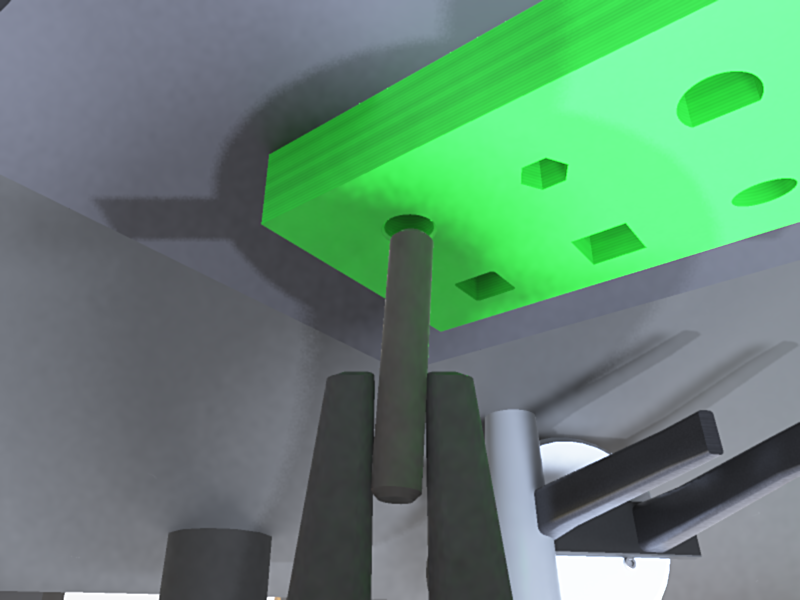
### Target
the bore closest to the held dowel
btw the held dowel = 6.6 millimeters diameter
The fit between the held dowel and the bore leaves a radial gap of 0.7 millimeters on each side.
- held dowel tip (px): [412, 236]
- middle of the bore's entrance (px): [409, 230]
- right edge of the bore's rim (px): [434, 230]
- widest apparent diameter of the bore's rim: 50 px
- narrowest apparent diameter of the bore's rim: 27 px
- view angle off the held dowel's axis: 57 degrees
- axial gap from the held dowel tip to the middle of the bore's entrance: 4 mm
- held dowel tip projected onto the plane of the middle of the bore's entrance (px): [411, 212]
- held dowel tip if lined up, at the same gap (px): [409, 254]
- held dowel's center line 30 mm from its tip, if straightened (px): [413, 428]
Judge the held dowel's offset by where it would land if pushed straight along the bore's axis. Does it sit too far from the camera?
No.
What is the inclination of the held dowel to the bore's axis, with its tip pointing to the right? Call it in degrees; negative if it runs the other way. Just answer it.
3
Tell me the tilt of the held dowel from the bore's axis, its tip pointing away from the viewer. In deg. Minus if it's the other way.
0
